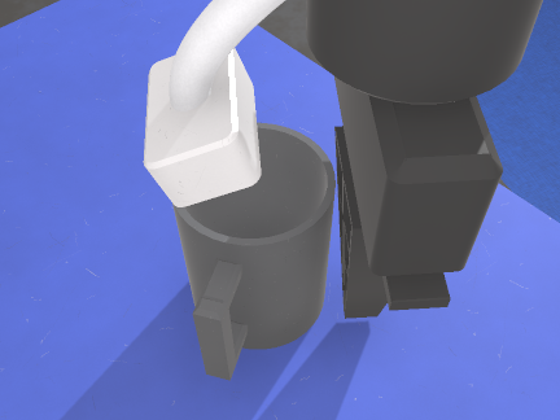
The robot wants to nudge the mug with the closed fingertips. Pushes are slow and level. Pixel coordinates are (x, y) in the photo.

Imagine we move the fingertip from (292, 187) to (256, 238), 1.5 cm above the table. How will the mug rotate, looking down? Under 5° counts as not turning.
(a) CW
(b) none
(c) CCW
c
